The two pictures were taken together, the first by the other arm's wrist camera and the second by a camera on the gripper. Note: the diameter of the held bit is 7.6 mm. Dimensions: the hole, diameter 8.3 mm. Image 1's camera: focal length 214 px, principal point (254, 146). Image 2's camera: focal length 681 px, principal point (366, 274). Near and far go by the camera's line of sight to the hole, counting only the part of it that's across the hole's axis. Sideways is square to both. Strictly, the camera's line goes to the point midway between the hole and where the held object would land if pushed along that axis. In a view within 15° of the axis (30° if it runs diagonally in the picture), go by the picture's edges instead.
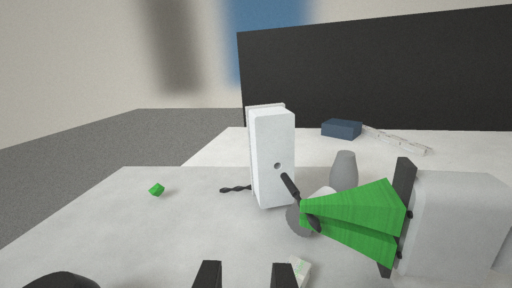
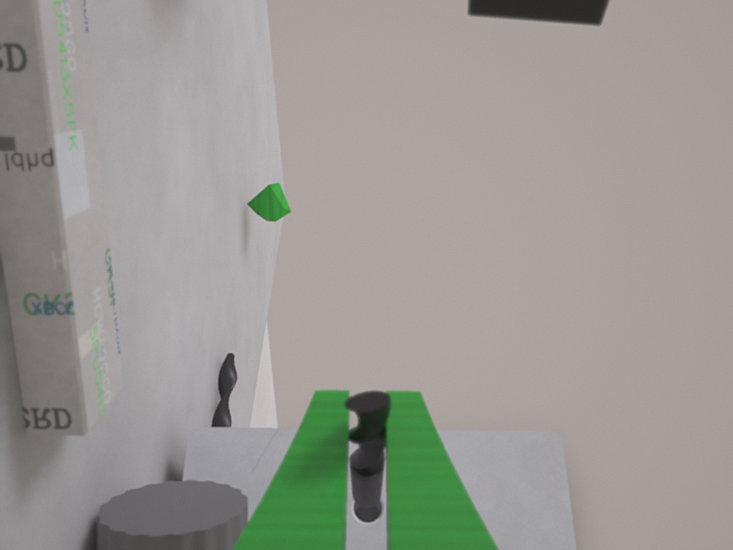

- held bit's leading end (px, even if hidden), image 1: (283, 175)
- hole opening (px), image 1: (277, 166)
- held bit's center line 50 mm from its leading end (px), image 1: (303, 205)
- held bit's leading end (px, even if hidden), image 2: (366, 493)
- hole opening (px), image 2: (367, 507)
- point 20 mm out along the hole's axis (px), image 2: (368, 493)
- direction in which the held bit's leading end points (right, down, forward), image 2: [0.00, 0.47, 0.88]
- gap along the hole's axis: 20.5 mm
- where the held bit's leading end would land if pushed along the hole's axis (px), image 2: (366, 507)
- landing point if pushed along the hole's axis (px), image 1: (277, 166)
